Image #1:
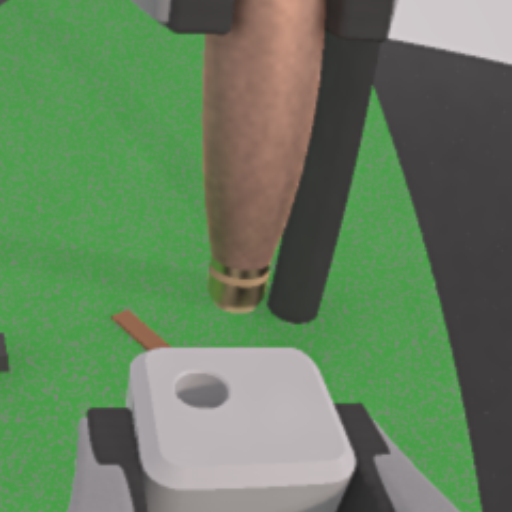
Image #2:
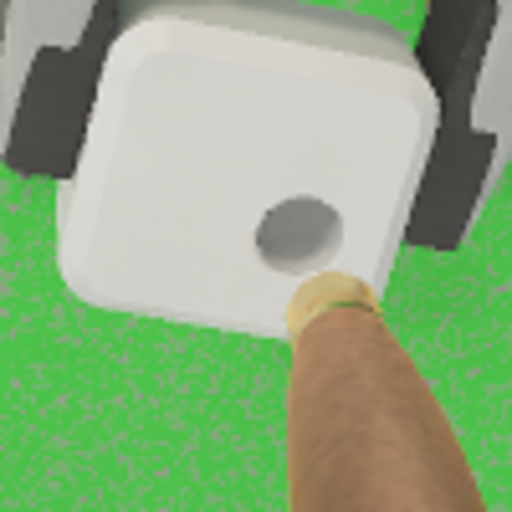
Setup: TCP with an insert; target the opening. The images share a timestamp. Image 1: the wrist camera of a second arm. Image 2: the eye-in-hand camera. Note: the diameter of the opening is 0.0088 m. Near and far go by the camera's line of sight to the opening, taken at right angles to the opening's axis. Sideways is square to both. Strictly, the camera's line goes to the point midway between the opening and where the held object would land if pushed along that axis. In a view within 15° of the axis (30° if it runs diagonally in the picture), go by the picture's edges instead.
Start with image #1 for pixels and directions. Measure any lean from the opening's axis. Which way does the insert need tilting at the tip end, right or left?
Left
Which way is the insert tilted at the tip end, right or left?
Right
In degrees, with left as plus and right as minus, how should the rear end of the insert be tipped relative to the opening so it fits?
-2°
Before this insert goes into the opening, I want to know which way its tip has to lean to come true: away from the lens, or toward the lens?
Away from the lens
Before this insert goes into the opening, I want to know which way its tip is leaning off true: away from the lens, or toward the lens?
Toward the lens
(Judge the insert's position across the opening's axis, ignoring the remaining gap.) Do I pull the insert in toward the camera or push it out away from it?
Push it out away from the camera, 2.9 mm.
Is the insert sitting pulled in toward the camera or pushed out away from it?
Pulled in toward the camera, 2.9 mm.
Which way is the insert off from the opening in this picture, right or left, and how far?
Right, 2.3 mm
